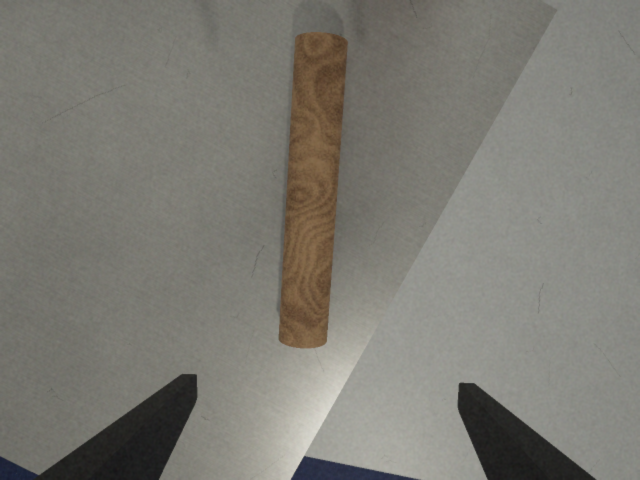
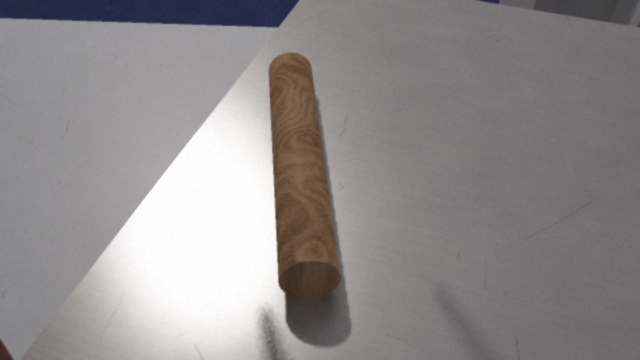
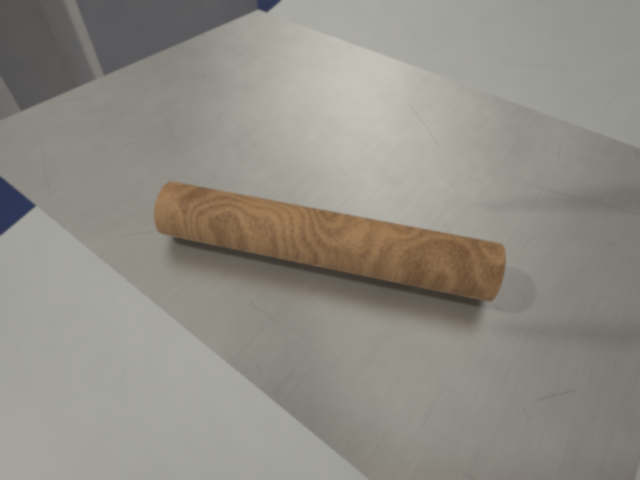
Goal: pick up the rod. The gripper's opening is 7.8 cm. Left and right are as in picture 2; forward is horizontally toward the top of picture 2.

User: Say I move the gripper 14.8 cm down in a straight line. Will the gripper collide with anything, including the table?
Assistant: No
